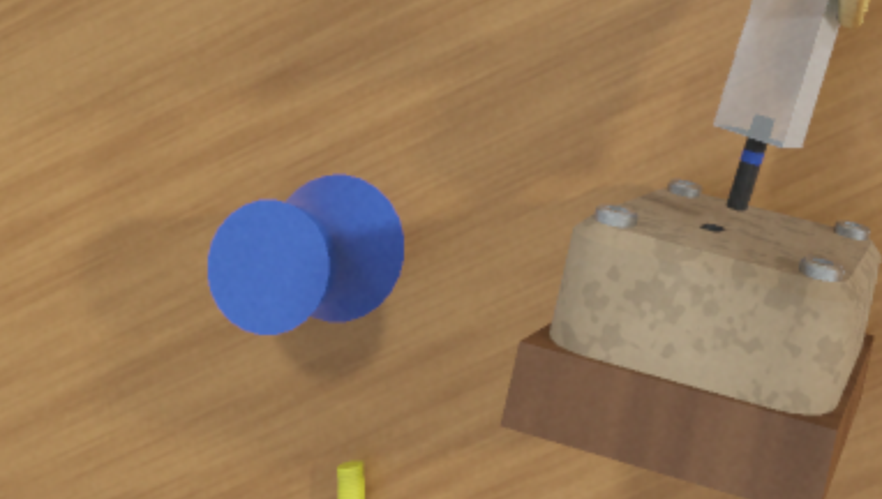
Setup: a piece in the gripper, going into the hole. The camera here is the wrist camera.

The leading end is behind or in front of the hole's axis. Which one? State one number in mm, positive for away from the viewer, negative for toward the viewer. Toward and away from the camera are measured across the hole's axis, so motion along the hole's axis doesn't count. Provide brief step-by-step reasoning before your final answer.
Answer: Leading end at (736, 208), hole at (712, 227)
Gap along the axis ≈ 2.9 mm
Pushed straight in, it lands at (731, 227)
Its miss has a component of 3.9 px away from the viewer
Scale that way ≈ 1.36 px/mm
Offset = 3.9 / 1.36 = 2.9 mm
Final answer: 2.9
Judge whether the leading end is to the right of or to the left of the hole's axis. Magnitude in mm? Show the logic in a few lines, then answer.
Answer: Leading end at (736, 208), hole at (712, 227)
Gap along the axis ≈ 2.9 mm
Pushed straight in, it lands at (731, 227)
Its miss has a component of 18.6 px to the right
Scale that way ≈ 7.04 px/mm
Offset = 18.6 / 7.04 = 2.6 mm
Final answer: 2.6 mm right
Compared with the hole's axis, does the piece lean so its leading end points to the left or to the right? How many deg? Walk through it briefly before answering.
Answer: Leading end at (736, 208)
30 mm back along its center line: (798, 9)
If it were straight, that would be at (781, 4)
The difference has a component of 17.8 px to the right
At about 6.89 px/mm, that's 17.8 / 6.89 = 2.6 mm
Its rear end leans asin(2.6 / 30) = 5° that way, so its leading end points to the left
Final answer: 5° left
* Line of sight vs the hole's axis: 79°
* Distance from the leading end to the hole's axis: 3.9 mm
